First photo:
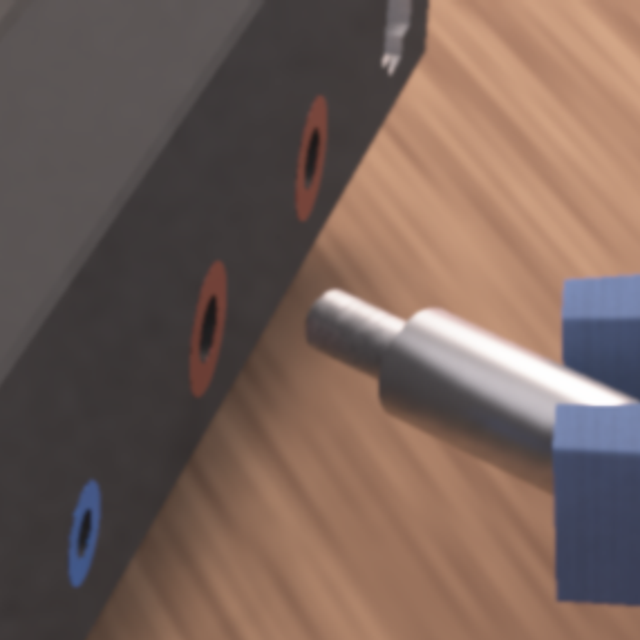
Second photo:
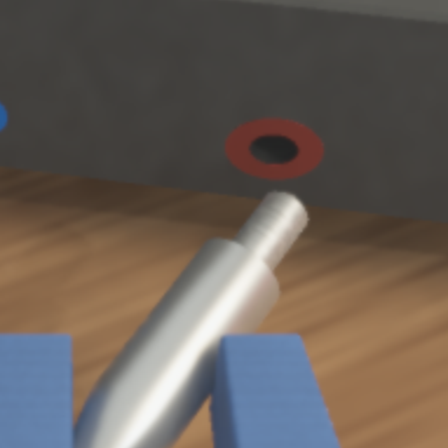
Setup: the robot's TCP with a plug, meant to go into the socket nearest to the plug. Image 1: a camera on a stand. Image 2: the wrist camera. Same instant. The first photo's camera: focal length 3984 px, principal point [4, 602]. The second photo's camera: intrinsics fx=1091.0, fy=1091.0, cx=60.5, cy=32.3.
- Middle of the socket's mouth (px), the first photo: [207, 329]
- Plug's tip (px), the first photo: [320, 316]
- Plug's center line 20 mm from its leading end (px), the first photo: [499, 403]
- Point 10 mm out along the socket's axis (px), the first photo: [321, 346]
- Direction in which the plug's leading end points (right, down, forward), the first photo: [-0.69, -0.40, 0.60]
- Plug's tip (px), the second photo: [290, 205]
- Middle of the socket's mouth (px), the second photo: [273, 149]
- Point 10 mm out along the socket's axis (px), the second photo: [271, 216]
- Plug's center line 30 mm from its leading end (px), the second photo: [141, 403]
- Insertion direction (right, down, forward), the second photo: [0.15, -0.71, 0.68]
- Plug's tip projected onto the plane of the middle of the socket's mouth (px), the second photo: [290, 141]
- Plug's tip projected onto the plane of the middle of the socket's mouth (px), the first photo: [214, 300]

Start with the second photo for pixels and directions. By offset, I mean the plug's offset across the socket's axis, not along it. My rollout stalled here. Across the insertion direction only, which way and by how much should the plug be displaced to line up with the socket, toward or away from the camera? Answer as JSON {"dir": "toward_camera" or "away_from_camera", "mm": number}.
{"dir": "away_from_camera", "mm": 1.6}

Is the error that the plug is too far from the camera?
No

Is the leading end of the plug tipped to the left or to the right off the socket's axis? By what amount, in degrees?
Right, 29°

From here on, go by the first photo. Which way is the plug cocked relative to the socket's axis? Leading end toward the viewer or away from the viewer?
Away

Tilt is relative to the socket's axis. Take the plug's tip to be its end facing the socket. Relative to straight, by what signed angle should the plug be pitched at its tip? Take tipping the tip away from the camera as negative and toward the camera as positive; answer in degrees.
+26°

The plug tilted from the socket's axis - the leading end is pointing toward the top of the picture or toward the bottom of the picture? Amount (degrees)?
Up, 14°
